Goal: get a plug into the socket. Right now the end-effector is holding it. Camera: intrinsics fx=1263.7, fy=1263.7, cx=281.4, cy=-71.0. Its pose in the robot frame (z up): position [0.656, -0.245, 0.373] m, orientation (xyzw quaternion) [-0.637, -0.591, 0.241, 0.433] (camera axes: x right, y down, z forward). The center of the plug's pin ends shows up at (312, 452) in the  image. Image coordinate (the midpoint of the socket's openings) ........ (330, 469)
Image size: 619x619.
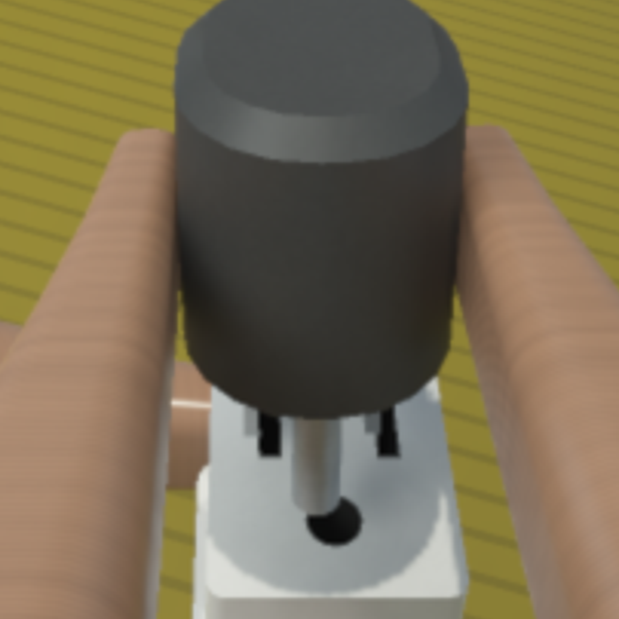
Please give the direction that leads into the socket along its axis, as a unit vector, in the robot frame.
[0.04, 0.16, -0.99]
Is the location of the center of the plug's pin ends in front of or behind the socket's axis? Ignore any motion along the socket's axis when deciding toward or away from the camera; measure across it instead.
In front
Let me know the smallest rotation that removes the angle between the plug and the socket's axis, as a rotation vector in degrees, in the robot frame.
[-1, 7, 1]
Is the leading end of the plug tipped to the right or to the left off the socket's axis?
Right
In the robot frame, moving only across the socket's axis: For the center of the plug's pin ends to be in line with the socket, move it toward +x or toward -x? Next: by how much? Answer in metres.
0.0006 m -x
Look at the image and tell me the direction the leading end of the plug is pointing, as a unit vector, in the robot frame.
[0.17, 0.17, -0.97]
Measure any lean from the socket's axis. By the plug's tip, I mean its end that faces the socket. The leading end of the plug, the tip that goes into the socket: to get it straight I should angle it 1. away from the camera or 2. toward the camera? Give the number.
1
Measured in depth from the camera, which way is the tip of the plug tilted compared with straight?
Toward the camera
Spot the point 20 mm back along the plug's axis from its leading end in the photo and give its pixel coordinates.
(315, 298)
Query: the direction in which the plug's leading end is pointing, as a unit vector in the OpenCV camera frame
[0.00, 0.91, 0.40]
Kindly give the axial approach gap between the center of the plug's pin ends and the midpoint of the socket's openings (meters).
0.0041
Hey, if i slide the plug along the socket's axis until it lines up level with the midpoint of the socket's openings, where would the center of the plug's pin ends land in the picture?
(310, 477)
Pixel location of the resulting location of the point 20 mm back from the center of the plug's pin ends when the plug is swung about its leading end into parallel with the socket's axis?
(322, 316)
